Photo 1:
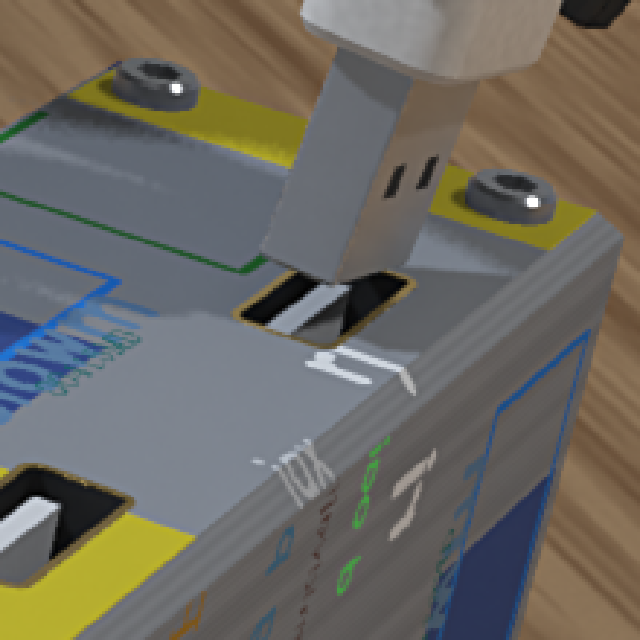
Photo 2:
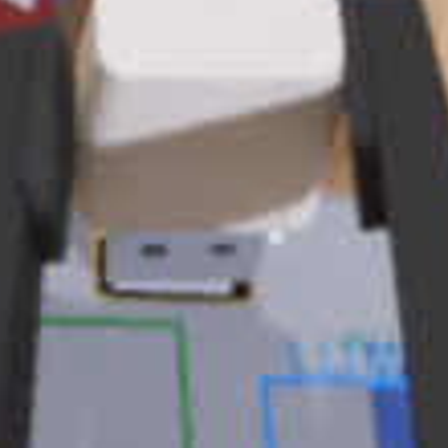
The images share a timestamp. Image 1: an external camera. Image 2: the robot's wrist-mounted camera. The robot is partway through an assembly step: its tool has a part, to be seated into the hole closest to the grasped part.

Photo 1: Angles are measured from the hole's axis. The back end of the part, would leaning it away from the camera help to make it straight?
No
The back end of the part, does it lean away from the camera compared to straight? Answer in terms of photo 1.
Yes
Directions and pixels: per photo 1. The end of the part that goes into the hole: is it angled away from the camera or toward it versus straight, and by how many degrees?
Toward the camera, 8°
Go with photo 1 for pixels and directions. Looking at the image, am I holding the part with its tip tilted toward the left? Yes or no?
Yes
